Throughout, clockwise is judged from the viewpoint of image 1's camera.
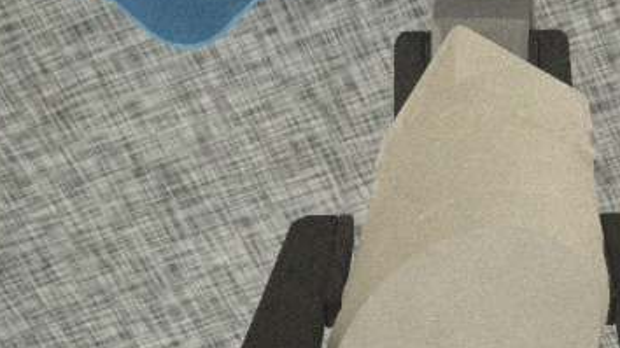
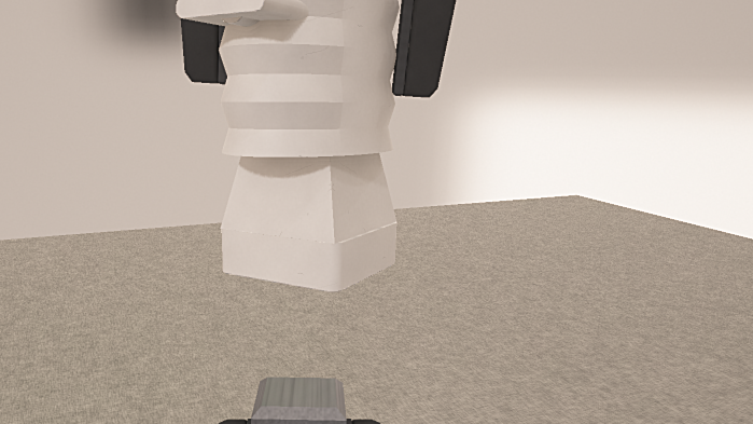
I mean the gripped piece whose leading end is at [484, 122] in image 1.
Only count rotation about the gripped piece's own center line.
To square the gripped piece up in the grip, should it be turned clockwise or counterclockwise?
counterclockwise
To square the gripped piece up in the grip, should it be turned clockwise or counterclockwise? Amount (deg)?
31° counterclockwise
